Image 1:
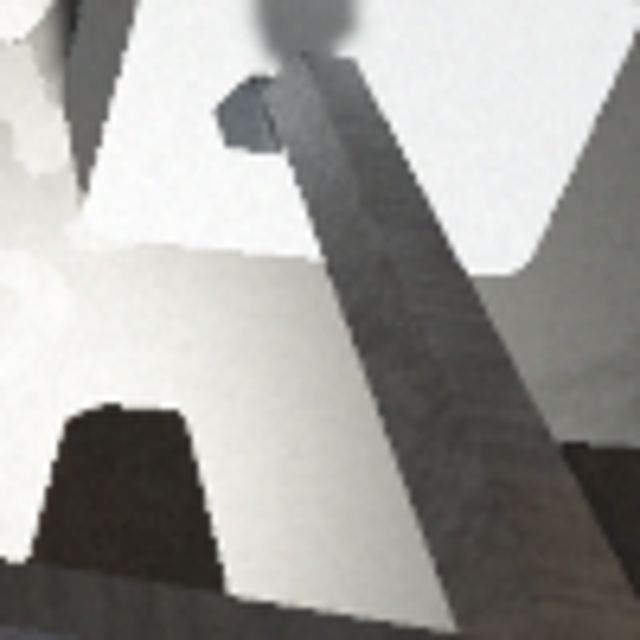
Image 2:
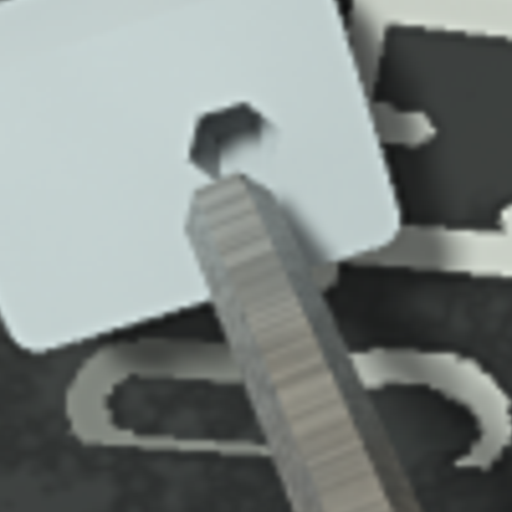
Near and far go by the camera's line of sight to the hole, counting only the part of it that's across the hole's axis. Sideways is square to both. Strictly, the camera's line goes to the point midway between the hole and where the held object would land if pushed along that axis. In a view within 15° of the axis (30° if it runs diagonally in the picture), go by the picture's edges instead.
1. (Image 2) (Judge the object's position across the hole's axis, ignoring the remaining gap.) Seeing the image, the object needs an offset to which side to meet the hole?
The right

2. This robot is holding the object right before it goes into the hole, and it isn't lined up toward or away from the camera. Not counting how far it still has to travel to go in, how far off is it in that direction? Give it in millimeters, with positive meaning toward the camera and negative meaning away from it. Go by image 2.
-4.0 mm

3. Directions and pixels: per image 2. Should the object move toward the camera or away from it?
toward

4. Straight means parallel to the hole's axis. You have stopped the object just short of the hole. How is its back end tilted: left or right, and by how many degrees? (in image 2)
Right, 9°

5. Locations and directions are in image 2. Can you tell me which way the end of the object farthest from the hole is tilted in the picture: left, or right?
Right

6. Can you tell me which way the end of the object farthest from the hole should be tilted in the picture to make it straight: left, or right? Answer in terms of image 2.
Left

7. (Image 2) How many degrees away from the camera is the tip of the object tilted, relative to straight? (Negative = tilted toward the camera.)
-11°

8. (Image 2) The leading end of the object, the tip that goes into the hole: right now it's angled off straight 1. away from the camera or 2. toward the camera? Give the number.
2

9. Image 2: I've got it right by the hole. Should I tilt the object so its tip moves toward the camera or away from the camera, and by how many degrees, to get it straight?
Tip away from the camera, 11°
